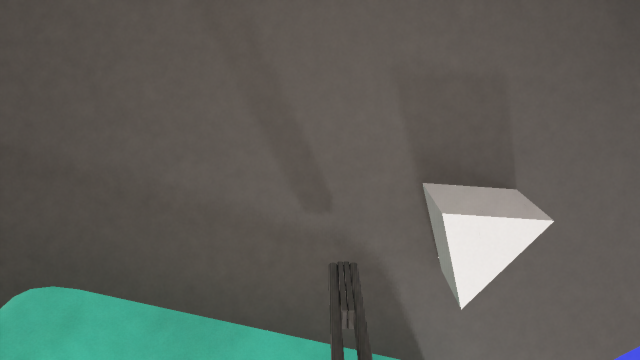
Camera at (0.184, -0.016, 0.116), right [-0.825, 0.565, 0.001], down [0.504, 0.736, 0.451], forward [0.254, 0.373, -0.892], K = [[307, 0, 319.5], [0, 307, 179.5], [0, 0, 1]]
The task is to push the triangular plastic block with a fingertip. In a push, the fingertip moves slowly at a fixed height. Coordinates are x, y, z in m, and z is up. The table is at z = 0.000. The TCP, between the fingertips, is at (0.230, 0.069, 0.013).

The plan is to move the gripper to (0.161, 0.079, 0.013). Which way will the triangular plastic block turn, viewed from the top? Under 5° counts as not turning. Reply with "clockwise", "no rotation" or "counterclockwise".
clockwise
